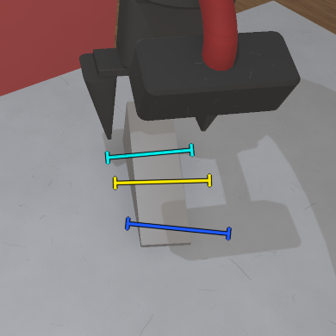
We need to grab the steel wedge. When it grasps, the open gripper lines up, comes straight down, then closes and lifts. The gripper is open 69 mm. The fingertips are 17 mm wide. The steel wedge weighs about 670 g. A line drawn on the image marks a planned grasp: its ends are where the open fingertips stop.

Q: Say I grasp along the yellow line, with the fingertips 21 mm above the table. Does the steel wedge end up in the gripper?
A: No
